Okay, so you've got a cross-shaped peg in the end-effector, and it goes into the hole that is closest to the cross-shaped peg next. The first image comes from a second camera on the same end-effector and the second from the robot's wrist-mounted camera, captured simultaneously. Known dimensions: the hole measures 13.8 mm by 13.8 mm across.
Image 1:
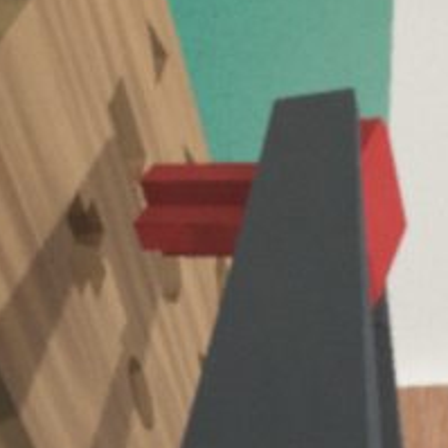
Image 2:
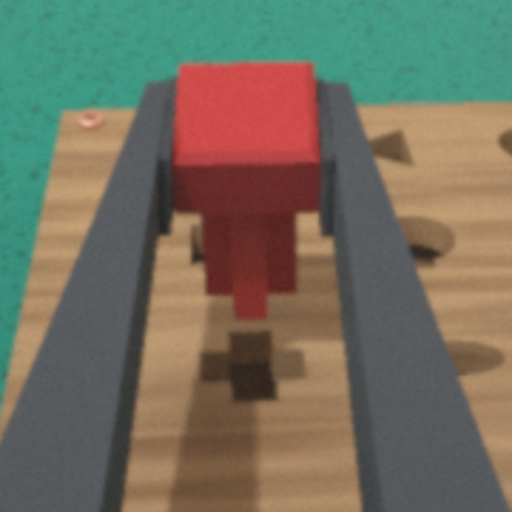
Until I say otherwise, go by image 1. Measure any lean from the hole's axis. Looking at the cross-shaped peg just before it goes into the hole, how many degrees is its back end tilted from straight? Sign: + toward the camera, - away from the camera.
+15.2°

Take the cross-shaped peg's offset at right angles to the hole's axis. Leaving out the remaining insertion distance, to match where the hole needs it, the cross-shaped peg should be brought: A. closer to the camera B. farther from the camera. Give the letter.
A

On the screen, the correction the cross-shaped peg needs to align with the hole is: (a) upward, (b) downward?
(b) downward

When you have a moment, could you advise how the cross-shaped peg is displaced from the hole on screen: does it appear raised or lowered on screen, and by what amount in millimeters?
Raised, 3.3 mm

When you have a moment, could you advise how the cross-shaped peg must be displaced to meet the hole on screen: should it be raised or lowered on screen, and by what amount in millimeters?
Lowered, 3.3 mm

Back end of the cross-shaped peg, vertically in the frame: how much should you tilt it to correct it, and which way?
7.1°, up

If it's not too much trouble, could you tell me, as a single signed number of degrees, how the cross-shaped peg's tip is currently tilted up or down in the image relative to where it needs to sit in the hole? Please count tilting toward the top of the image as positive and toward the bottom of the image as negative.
+7.1°

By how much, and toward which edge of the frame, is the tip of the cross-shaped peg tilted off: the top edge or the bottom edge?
7.1° toward the top edge
